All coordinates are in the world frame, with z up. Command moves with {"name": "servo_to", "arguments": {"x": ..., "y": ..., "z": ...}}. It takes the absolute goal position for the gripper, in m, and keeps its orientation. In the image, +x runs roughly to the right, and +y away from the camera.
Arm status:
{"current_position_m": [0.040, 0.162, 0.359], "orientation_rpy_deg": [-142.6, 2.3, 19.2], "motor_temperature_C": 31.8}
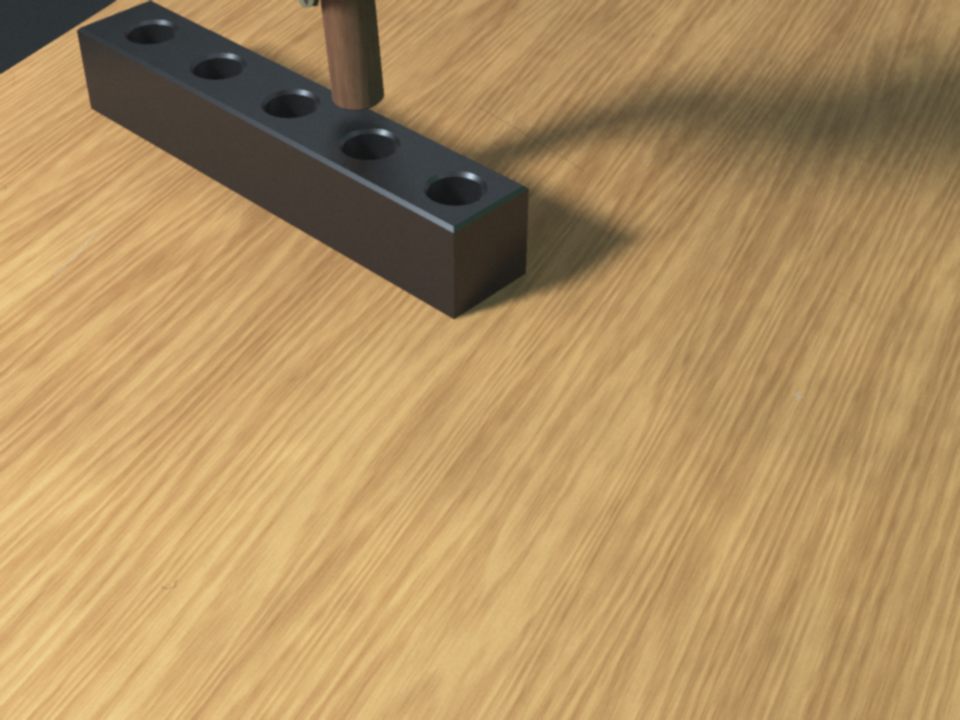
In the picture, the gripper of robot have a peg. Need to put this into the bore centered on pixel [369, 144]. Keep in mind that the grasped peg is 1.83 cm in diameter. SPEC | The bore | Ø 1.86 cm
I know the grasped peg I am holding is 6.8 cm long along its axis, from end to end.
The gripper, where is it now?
[0.040, 0.162, 0.359]

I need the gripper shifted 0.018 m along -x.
{"name": "servo_to", "arguments": {"x": 0.022, "y": 0.162, "z": 0.359}}

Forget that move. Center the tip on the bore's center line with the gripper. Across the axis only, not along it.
{"name": "servo_to", "arguments": {"x": 0.045, "y": 0.142, "z": 0.359}}

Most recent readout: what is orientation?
[-142.6, 2.3, 19.2]
